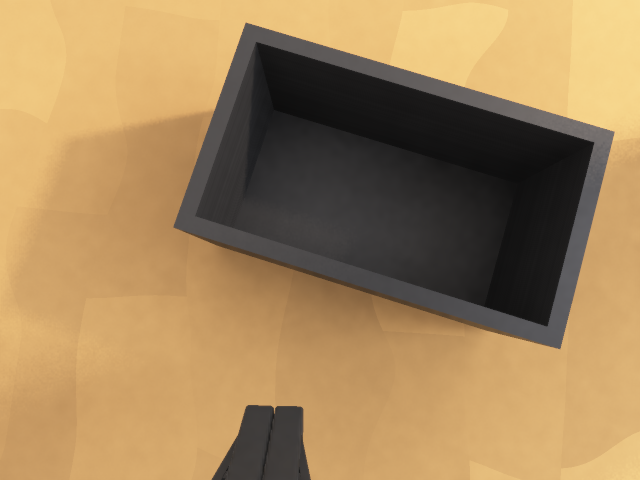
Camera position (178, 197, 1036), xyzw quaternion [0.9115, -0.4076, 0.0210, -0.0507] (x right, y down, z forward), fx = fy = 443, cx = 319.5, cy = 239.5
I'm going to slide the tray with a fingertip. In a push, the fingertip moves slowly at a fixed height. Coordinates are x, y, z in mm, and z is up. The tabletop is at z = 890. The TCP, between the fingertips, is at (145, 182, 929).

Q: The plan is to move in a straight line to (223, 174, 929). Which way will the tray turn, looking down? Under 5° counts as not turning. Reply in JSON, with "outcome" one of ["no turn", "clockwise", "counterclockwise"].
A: {"outcome": "counterclockwise"}

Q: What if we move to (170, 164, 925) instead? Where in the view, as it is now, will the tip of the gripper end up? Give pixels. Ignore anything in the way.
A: (401, 404)

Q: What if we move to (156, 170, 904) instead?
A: (341, 409)

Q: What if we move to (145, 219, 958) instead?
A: (101, 345)
